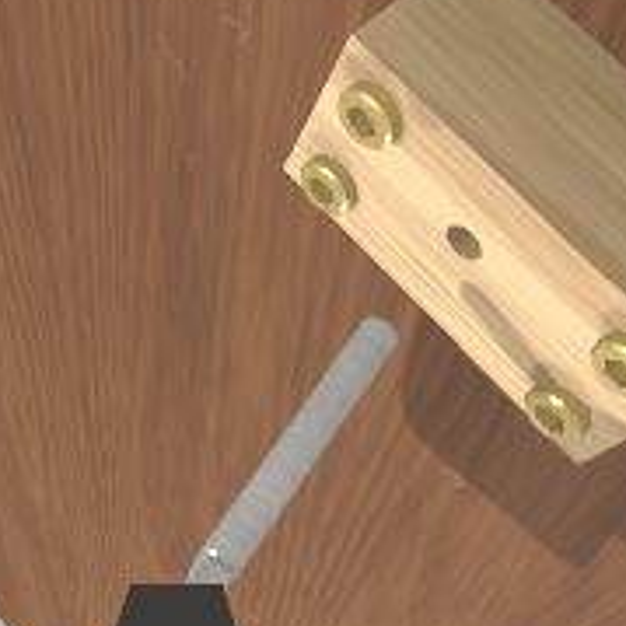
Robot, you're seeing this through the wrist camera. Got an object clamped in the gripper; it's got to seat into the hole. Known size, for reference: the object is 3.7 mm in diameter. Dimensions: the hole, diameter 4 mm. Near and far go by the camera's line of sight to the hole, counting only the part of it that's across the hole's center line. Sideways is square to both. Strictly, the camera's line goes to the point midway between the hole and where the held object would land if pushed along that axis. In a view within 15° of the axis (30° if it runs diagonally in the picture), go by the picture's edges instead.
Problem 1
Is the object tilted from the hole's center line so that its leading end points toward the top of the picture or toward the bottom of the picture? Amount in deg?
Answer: Up, 12°

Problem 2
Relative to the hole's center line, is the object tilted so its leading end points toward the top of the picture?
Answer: Yes

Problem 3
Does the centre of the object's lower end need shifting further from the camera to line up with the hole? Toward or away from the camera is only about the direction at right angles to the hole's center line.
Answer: No

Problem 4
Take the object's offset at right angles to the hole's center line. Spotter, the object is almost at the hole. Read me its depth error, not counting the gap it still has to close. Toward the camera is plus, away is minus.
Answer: -3.5 mm

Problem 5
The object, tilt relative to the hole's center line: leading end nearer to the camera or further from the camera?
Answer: Further
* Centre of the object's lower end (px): [382, 328]
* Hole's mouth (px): [463, 242]
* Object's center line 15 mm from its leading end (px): [297, 449]
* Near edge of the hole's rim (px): [473, 234]
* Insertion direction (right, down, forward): [0.75, -0.59, 0.31]

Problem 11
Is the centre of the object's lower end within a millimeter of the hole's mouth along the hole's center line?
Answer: No
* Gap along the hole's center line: 10.2 mm
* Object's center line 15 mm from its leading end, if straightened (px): [268, 429]
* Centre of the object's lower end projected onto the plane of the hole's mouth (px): [455, 264]
